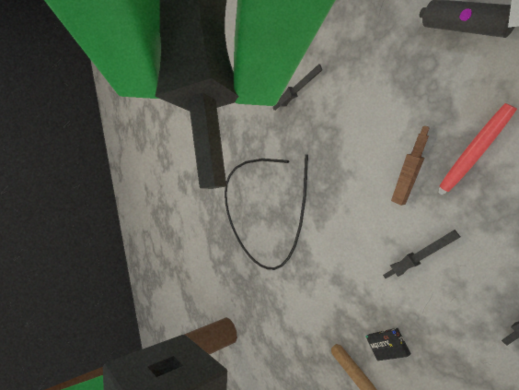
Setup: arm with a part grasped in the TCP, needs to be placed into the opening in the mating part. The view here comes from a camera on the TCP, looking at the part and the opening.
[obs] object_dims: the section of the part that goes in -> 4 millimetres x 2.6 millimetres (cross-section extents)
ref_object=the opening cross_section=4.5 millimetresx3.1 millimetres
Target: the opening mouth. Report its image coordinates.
(165, 366)

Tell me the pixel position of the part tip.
(213, 187)

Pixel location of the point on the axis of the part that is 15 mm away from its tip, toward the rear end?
(201, 90)

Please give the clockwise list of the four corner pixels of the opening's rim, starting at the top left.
(147, 366), (173, 355), (183, 365), (156, 377)

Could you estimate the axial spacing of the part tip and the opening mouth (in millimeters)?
27

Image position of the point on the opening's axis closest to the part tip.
(166, 188)

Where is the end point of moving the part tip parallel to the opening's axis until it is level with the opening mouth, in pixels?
(208, 349)

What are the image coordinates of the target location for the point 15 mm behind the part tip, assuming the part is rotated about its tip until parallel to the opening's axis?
(216, 84)

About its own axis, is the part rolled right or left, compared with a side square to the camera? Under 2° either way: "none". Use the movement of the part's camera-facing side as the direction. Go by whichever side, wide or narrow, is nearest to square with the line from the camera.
left

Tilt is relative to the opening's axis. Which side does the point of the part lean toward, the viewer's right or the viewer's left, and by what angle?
The viewer's right, 8.2°

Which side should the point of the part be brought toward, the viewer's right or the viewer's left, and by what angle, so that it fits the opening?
The viewer's left, 8.2°

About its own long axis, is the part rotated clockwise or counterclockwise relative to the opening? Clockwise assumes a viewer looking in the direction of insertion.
counterclockwise

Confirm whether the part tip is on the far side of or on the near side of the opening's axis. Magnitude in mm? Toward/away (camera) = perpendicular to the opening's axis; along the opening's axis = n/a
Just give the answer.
4 mm to the far side

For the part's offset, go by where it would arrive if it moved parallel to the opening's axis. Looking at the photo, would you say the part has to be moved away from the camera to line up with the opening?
No

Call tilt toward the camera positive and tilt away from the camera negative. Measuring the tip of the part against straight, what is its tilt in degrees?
+11.7°

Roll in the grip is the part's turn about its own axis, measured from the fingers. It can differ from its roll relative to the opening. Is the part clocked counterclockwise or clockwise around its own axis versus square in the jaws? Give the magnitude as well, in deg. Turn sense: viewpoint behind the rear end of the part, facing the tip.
28.1° clockwise
